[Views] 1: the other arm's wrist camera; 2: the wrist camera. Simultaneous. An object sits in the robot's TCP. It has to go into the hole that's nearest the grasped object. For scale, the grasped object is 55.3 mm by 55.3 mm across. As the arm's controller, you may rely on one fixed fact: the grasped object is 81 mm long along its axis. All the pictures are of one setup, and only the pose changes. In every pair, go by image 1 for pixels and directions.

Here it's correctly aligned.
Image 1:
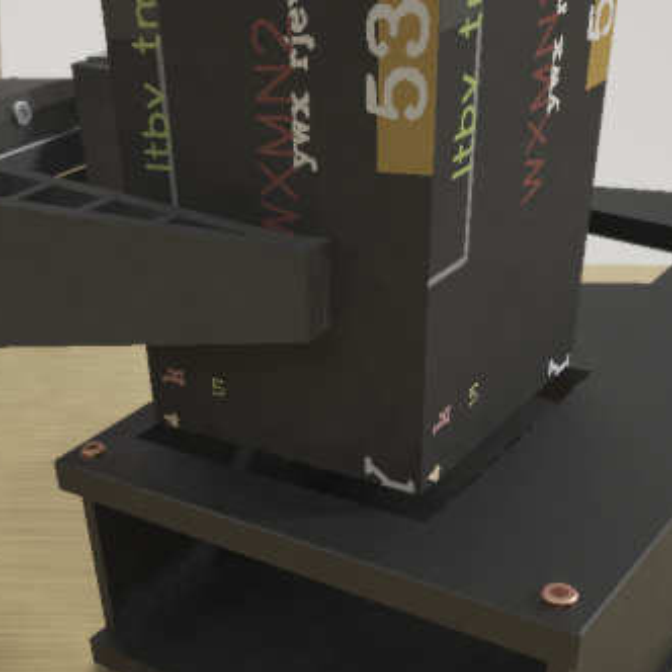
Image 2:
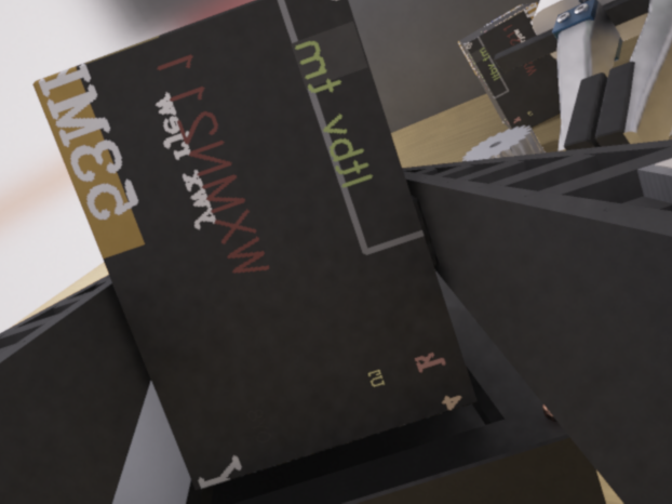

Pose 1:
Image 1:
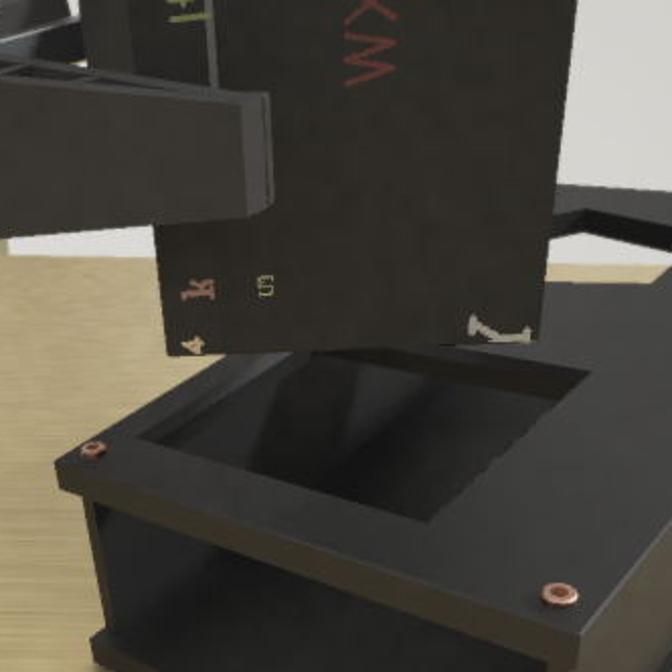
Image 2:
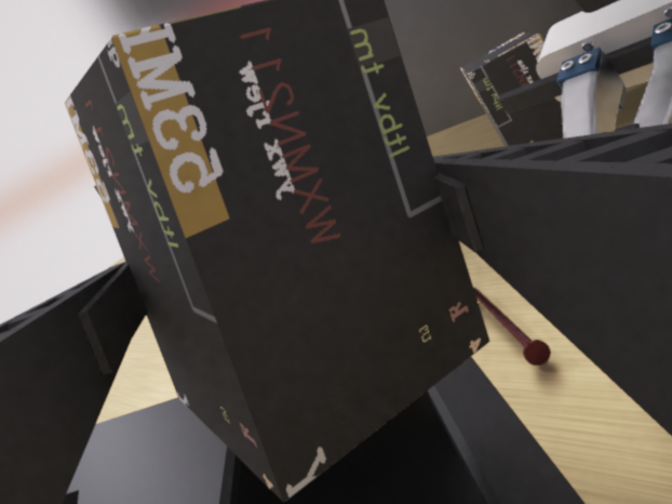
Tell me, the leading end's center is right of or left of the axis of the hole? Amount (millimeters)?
Left, 2 mm
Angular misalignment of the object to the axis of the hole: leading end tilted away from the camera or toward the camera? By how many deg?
Away, 1°
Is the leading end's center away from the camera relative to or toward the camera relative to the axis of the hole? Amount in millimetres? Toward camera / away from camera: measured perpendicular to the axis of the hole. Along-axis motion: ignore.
Toward, 3 mm
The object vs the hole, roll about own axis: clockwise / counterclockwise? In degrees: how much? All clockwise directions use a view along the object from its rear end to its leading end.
Counterclockwise, 31°
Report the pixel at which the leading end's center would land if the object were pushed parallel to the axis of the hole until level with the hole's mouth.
(351, 413)

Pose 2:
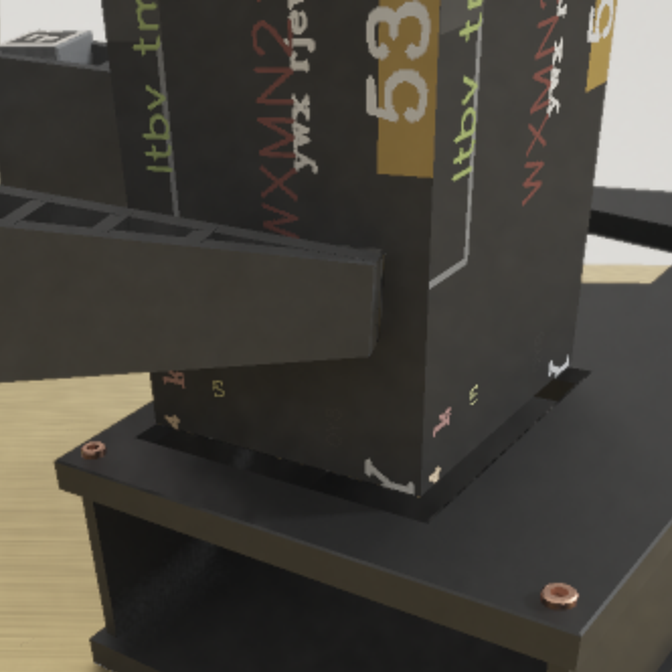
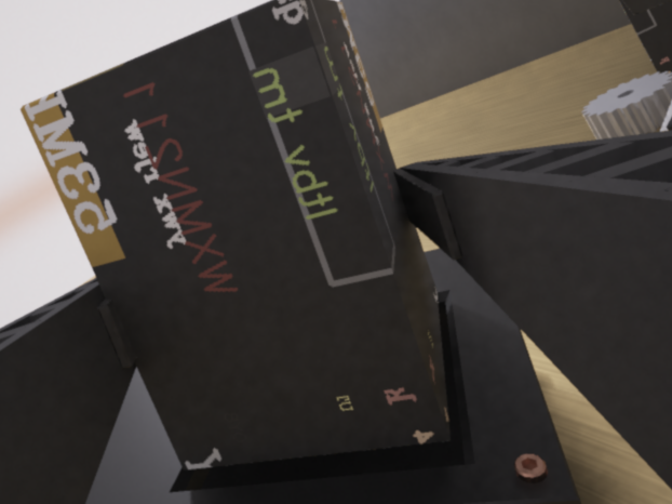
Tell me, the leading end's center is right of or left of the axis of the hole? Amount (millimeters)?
0 mm
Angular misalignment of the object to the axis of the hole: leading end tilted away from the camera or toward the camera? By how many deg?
0°
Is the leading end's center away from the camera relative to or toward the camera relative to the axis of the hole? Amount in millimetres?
0 mm
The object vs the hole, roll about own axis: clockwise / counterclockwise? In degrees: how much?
0°
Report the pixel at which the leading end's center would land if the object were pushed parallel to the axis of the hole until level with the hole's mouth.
(362, 404)

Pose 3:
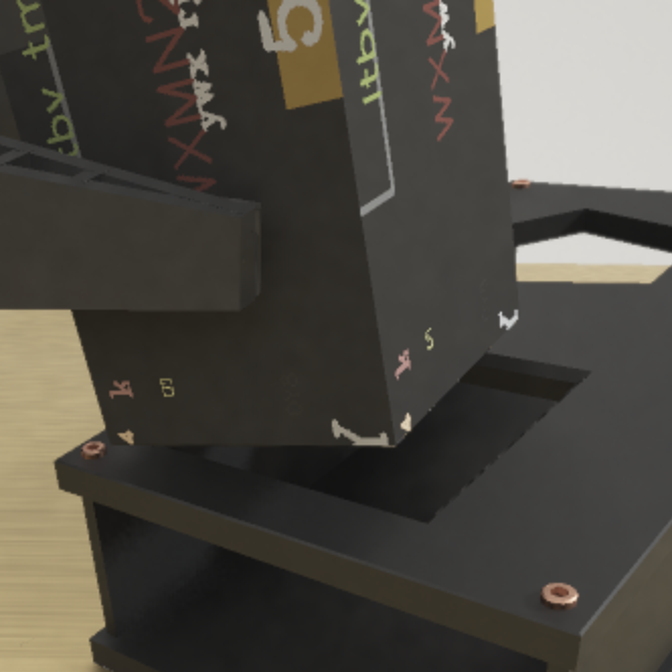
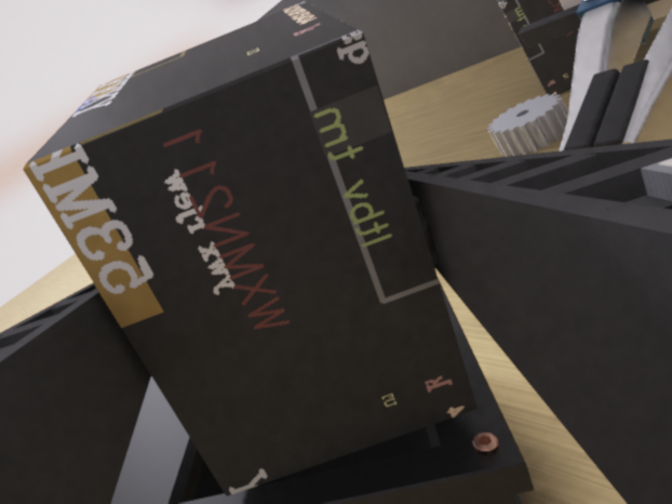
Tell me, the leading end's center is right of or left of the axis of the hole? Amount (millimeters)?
Left, 8 mm
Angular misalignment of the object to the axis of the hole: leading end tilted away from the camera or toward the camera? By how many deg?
Toward, 6°
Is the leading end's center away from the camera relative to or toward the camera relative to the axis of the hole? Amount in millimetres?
Toward, 6 mm
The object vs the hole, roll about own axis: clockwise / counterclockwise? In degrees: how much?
Counterclockwise, 7°
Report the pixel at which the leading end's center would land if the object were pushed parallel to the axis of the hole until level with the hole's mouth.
(317, 420)

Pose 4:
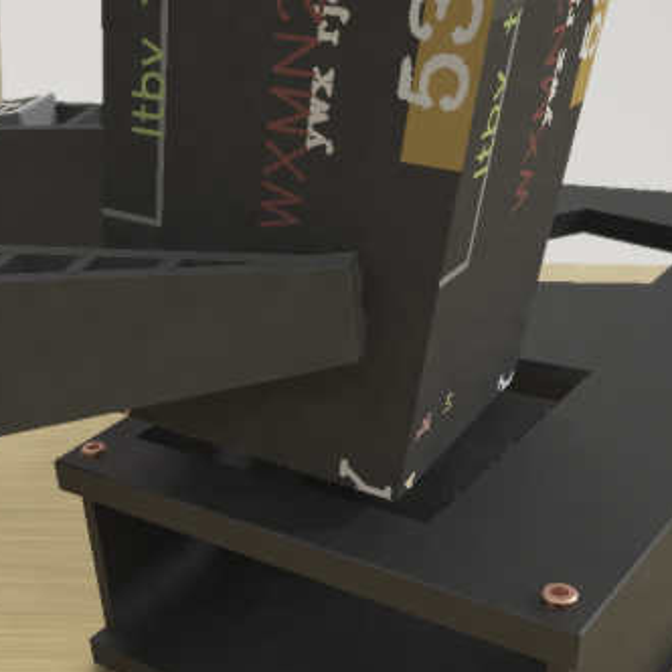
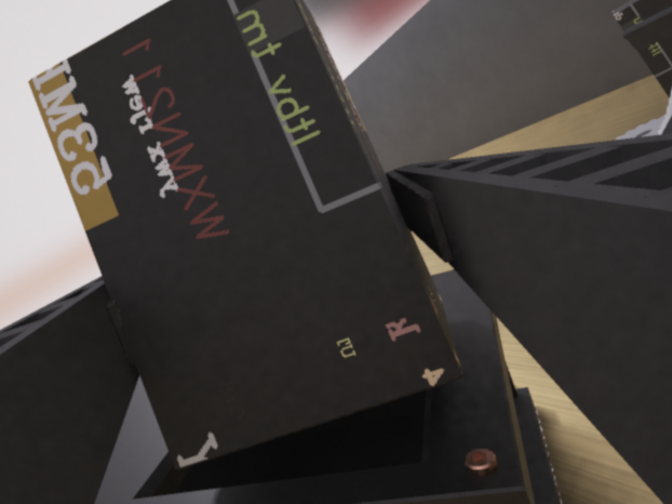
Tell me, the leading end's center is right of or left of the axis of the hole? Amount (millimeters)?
Left, 9 mm
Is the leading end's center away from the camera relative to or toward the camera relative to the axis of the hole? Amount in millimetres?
Toward, 6 mm
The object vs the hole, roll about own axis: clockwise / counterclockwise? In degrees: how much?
Counterclockwise, 7°
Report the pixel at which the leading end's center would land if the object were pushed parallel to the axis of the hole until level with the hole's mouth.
(315, 421)
